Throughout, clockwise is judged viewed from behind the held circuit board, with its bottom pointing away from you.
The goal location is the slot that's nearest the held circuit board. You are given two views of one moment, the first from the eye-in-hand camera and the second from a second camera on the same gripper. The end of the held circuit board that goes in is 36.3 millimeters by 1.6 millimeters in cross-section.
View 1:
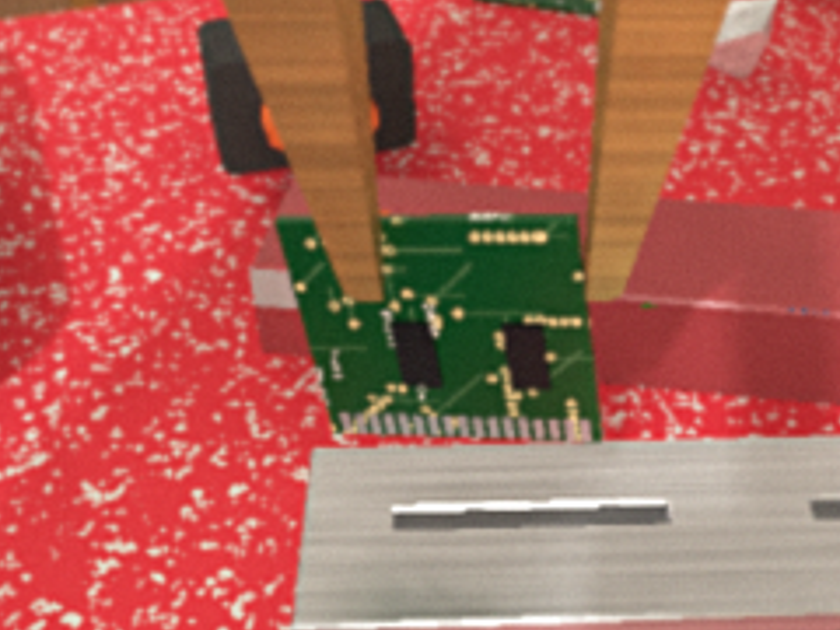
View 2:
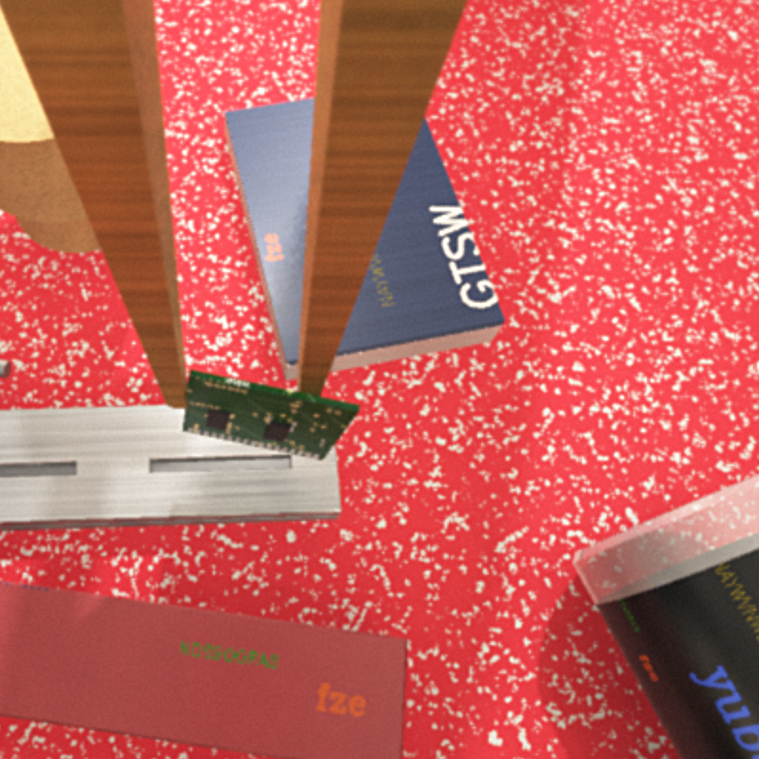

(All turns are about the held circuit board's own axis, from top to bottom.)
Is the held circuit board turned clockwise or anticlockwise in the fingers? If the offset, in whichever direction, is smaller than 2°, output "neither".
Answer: clockwise
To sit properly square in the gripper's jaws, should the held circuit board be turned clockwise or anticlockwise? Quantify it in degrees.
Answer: 10° anticlockwise
